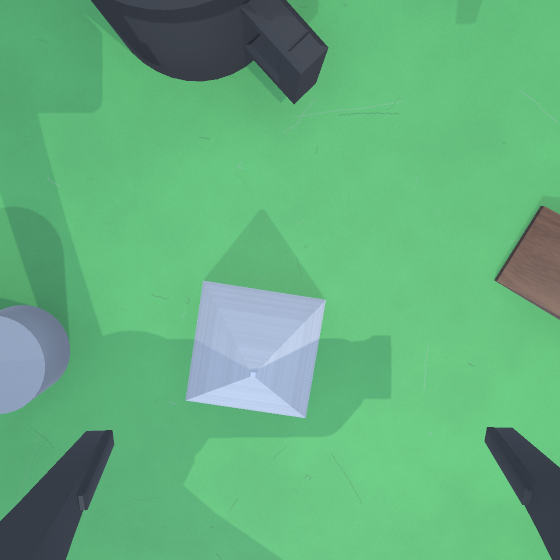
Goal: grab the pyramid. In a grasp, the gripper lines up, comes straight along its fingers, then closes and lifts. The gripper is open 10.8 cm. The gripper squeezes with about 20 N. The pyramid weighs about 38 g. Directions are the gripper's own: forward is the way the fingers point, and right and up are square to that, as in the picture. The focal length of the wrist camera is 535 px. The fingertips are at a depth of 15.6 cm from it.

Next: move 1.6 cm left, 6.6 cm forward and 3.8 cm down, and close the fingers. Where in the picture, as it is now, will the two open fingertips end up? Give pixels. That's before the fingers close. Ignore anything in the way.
(125, 412) and (377, 410)

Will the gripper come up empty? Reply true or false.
true

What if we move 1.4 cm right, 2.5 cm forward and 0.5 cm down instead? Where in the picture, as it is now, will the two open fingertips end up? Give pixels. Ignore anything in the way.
(177, 401) and (495, 399)

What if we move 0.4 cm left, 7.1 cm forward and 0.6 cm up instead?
(148, 314) and (411, 314)

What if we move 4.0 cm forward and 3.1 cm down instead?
(150, 437) and (433, 435)
